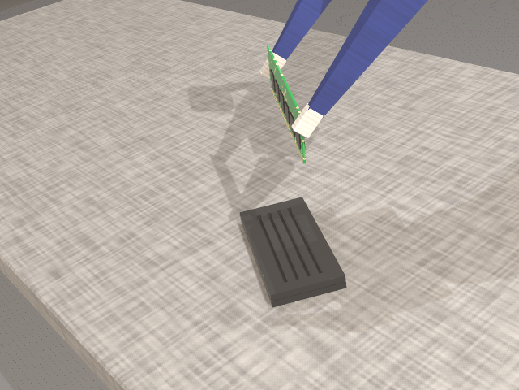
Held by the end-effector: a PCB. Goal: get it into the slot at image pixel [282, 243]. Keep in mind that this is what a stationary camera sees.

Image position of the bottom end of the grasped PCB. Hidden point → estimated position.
(287, 124)
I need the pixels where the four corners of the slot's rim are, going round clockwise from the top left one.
(266, 213), (271, 212), (300, 278), (295, 279)
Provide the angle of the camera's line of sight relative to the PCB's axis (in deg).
54°
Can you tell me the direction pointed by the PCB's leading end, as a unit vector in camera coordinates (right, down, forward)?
[0.10, 0.74, 0.67]
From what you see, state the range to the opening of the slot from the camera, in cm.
52.8 cm
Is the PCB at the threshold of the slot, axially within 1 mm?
no
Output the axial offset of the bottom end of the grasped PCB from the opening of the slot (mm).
98.1 mm
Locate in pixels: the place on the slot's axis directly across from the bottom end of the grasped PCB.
(263, 130)
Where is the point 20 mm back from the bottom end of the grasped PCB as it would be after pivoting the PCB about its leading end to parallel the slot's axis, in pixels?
(283, 98)
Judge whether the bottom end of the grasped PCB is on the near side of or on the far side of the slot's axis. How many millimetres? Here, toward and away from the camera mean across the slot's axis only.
far side, 3.1 mm
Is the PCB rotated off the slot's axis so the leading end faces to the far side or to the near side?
far side
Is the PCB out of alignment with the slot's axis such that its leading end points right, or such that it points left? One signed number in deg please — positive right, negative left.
-2
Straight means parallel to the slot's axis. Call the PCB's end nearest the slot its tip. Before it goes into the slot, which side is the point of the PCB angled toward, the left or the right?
It's angled toward the left.
